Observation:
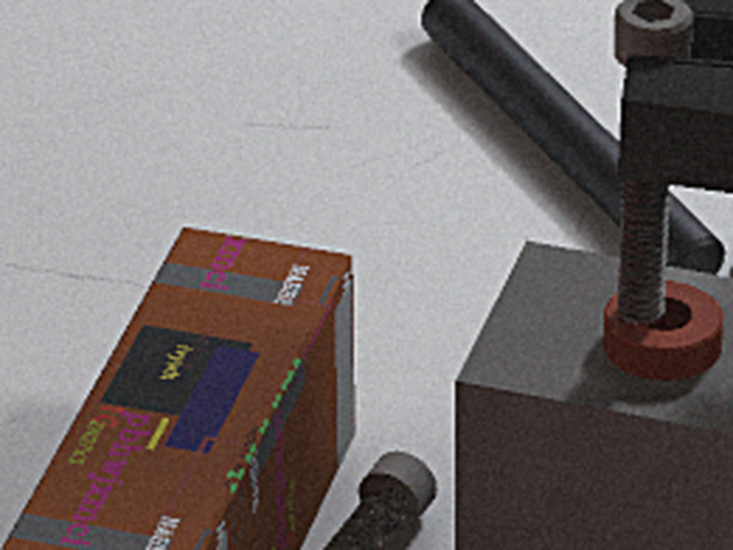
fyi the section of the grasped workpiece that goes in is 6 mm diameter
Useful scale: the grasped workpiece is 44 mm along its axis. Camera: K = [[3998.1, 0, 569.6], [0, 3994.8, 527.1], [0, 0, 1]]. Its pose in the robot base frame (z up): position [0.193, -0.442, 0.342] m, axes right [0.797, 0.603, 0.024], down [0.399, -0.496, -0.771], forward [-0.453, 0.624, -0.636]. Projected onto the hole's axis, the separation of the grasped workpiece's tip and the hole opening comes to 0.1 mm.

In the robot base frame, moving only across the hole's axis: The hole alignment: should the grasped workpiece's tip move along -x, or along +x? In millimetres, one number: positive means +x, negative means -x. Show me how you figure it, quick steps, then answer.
Move right ≈ 2.9 mm, along [0.82, 0.57, 0.00]
Move to the far side ≈ -0.1 mm, along [-0.57, 0.82, 0.00]
x: 2.9 × 0.82 + -0.1 × -0.57 = 2.4 mm
So: +2.4

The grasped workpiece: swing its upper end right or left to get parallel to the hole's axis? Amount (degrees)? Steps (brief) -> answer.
Tip at (640, 311)
30 mm back along its center line: (649, 110)
If it were straight, that would be at (649, 110)
The difference has a component of 0.0 px left
At about 8.31 px/mm, that's 0.0 / 8.31 = 0.0 mm
Its upper end leans asin(0.0 / 30) = 0° that way
So: 0 degrees

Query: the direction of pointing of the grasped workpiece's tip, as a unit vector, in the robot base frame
[0.00, 0.00, -1.00]

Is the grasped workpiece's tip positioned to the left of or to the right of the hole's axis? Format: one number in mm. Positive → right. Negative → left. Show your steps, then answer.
Tip at (640, 311), hole at (663, 313)
Gap along the axis ≈ 0.1 mm
Pushed straight in, it lands at (640, 312)
Its miss has a component of 23.3 px left
Scale that way ≈ 8.0 px/mm
Offset = 23.3 / 8.0 = 2.9 mm
So: -2.9

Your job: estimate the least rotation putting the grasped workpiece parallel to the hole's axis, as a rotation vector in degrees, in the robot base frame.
[0, 0, 0]

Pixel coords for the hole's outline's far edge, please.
(664, 296)

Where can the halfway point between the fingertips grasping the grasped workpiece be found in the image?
(629, 72)

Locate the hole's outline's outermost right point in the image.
(692, 314)

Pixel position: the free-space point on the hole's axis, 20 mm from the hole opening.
(670, 181)

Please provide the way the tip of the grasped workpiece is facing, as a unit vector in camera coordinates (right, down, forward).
[-0.02, 0.77, 0.64]

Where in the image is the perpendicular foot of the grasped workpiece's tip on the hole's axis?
(663, 312)
